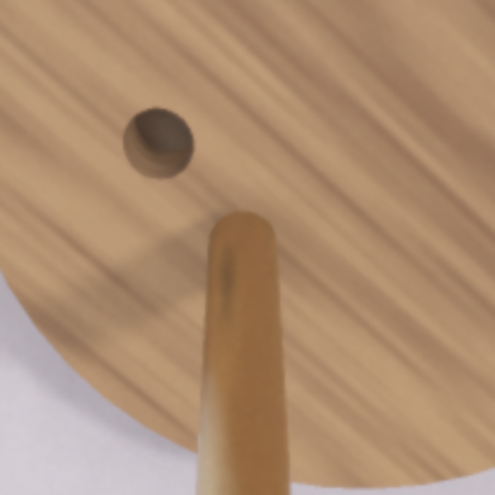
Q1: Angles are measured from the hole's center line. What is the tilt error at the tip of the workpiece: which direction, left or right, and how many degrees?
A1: Left, 4°
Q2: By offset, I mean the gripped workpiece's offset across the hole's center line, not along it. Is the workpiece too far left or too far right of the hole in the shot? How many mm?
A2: Right, 11.3 mm
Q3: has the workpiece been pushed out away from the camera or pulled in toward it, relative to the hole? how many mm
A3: pushed out away from the camera, 7.2 mm
